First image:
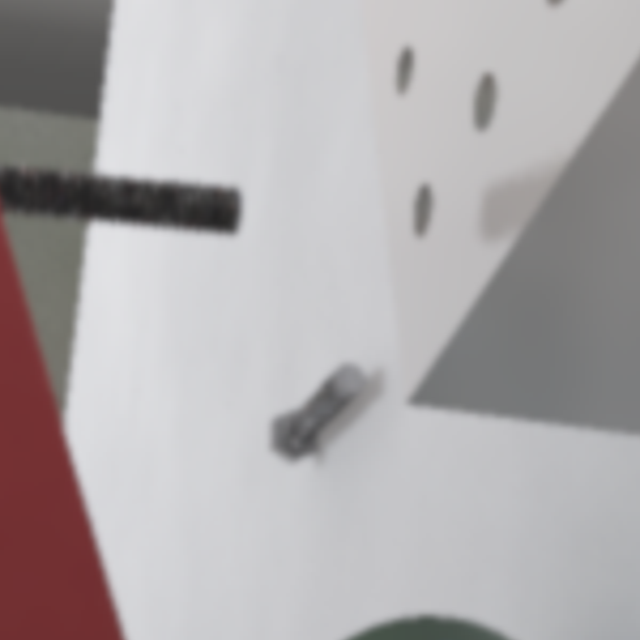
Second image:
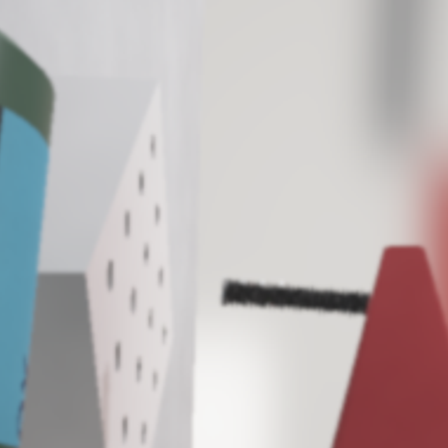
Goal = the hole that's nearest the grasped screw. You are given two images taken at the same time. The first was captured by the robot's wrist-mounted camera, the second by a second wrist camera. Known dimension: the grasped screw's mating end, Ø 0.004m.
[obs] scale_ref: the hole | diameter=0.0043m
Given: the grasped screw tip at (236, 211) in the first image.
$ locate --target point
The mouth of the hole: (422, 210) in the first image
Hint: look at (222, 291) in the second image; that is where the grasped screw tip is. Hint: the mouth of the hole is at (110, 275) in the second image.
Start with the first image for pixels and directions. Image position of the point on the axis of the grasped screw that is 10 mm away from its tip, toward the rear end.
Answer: (105, 198)

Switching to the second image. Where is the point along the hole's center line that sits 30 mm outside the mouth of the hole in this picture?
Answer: (340, 279)

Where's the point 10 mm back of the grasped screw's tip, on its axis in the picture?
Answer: (299, 298)

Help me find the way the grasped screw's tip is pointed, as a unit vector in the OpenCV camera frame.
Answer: [-0.99, -0.09, -0.10]

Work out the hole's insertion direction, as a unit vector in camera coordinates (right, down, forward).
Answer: [-0.99, -0.02, -0.14]

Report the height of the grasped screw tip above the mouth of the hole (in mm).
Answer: 15

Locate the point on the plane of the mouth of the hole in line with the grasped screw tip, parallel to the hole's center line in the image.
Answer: (106, 290)

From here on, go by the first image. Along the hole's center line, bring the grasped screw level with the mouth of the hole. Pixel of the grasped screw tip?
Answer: (428, 237)

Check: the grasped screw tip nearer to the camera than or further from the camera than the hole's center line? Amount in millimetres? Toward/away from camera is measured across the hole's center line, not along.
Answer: 2 mm nearer

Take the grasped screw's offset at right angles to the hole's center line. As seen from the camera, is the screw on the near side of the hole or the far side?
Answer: near

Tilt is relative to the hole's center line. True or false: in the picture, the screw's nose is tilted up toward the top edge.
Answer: True

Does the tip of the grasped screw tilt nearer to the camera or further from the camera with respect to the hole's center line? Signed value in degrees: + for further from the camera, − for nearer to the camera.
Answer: 4

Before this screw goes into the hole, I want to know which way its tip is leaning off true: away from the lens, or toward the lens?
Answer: Away from the lens

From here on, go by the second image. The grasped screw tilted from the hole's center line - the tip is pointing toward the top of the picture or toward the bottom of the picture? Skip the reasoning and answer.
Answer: Up

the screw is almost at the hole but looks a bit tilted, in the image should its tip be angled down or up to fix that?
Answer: its tip should be angled down.
